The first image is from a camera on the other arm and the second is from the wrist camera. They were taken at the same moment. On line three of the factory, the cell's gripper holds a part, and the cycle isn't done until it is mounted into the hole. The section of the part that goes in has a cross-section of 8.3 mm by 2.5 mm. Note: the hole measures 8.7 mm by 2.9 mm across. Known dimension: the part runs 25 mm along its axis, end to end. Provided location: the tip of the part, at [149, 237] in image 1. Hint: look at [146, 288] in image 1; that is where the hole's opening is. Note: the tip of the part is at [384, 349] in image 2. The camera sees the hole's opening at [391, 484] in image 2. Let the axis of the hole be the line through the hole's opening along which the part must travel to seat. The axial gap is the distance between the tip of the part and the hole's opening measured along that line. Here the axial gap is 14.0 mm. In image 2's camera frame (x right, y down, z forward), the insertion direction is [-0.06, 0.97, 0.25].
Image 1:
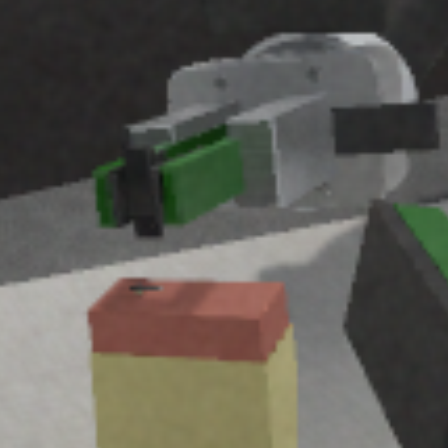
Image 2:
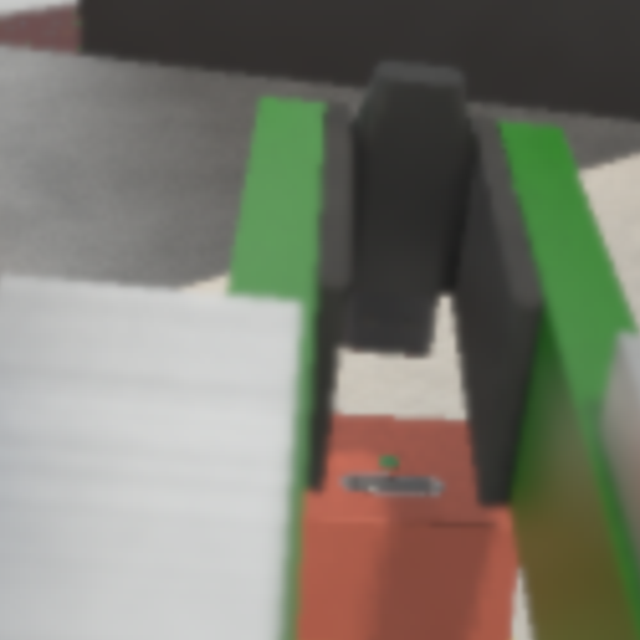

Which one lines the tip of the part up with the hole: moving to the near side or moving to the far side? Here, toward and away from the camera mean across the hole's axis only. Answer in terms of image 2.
far side
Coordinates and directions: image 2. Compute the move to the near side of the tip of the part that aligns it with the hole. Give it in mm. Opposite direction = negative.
-2.9
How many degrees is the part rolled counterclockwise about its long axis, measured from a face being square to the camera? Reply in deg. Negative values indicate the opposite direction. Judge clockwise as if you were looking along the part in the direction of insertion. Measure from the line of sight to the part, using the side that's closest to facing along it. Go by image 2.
5
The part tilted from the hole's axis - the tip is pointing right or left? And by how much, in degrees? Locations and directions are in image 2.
left, 3°
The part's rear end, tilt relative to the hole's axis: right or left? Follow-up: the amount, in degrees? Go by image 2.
right, 3°
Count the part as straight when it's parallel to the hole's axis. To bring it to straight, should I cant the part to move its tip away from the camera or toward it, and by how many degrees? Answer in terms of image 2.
Tip toward the camera, 8°
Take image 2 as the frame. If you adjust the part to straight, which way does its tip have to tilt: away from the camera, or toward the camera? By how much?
Toward the camera, 8 degrees
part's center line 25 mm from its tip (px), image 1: [139, 148]
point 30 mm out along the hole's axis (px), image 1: [131, 186]
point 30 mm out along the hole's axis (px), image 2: [416, 164]
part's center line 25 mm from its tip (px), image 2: [420, 76]
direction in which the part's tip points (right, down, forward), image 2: [-0.11, 0.92, 0.38]
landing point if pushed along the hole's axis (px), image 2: [373, 497]
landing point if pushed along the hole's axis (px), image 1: [156, 284]
